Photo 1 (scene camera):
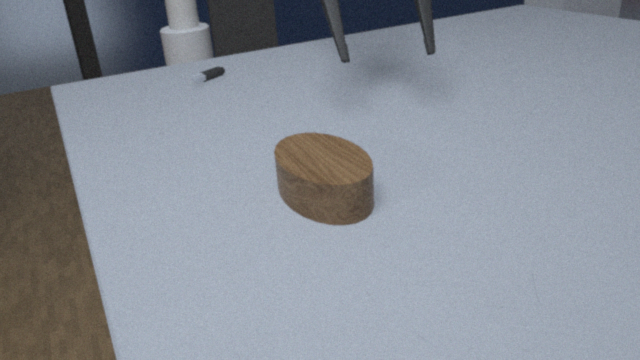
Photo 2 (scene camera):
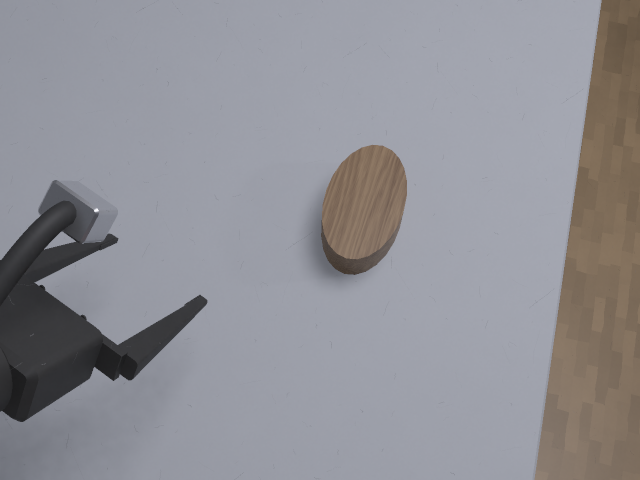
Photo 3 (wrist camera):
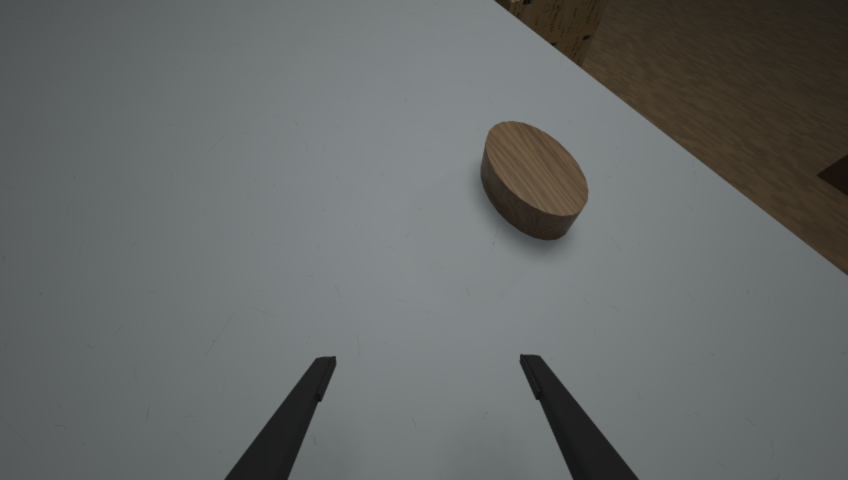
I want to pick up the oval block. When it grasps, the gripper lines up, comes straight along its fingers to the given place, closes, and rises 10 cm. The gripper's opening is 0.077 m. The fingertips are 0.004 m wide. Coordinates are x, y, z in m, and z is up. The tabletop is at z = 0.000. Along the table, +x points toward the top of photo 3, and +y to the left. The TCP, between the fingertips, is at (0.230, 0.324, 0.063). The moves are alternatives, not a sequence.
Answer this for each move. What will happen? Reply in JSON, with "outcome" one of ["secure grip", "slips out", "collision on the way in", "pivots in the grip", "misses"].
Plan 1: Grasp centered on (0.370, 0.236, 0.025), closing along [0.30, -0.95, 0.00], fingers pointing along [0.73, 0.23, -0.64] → {"outcome": "secure grip"}
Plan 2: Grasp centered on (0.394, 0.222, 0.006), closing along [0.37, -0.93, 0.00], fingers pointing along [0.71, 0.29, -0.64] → {"outcome": "collision on the way in"}
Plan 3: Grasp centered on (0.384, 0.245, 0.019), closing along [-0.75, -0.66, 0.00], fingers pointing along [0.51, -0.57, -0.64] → {"outcome": "collision on the way in"}
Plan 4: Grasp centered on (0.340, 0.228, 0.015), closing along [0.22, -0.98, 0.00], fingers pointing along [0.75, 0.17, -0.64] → {"outcome": "slips out"}
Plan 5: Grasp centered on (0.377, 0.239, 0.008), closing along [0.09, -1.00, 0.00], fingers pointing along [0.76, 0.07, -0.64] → {"outcome": "secure grip"}
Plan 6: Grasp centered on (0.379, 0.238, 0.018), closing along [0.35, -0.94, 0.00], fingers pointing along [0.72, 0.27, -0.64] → {"outcome": "secure grip"}
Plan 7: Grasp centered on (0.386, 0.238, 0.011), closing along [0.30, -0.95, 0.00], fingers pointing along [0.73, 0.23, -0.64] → {"outcome": "secure grip"}
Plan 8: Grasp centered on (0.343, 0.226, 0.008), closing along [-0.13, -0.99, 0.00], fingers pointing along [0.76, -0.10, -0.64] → {"outcome": "slips out"}
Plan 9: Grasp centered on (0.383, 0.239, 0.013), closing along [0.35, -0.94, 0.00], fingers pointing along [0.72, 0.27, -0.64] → {"outcome": "secure grip"}
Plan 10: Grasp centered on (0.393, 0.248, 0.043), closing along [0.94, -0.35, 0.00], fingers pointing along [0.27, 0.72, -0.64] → {"outcome": "misses"}
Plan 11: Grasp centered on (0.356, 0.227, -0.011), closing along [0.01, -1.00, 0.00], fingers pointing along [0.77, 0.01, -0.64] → {"outcome": "collision on the way in"}
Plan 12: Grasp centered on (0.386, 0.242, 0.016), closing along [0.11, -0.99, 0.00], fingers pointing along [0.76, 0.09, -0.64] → {"outcome": "secure grip"}
